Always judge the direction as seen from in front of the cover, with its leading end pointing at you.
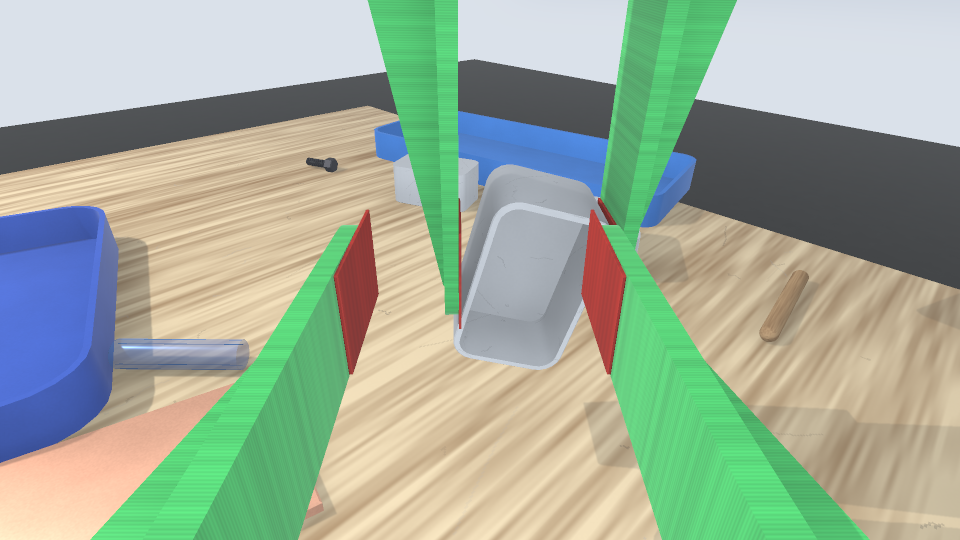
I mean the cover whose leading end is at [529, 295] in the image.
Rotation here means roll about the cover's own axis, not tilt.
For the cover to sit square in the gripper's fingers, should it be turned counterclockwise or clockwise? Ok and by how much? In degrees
Counterclockwise, 14°
